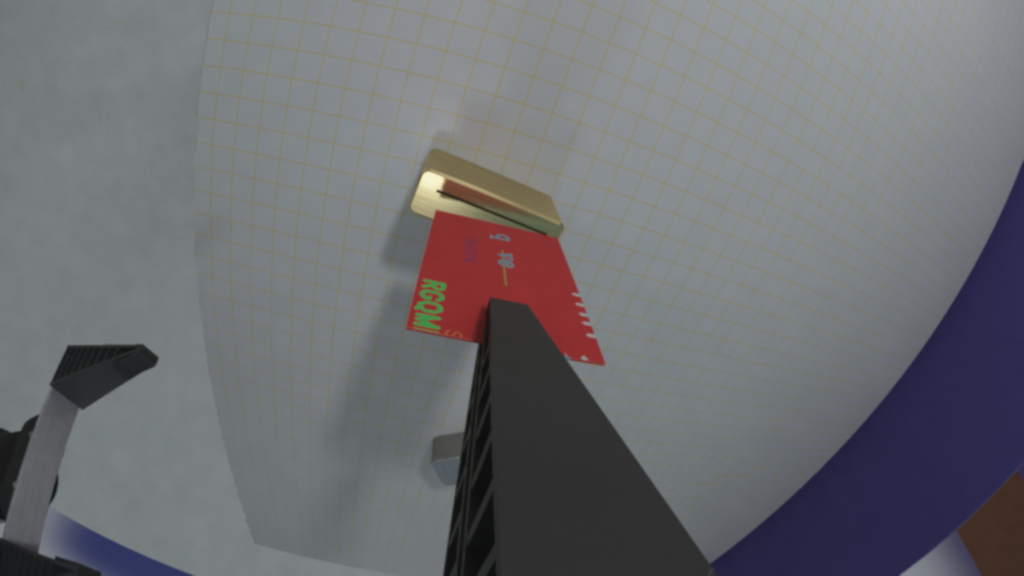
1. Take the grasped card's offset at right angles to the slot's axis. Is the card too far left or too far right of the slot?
right
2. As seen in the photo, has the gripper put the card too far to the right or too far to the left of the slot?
It has put it too far to the right.
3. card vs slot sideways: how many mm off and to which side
1 mm, right
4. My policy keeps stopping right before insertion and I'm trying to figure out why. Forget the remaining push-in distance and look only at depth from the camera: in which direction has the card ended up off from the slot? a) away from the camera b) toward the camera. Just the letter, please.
a
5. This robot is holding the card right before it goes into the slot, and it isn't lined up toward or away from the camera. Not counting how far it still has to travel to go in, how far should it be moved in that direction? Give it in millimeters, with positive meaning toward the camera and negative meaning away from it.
+1 mm
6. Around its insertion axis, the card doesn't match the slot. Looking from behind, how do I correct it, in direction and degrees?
Clockwise by 9.6°
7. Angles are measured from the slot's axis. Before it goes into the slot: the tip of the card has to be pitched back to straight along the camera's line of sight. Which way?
Toward the lens
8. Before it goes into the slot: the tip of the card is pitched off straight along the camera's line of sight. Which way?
Away from the lens
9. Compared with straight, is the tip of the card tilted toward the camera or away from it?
The tip is tilted 2.5° away from the camera.
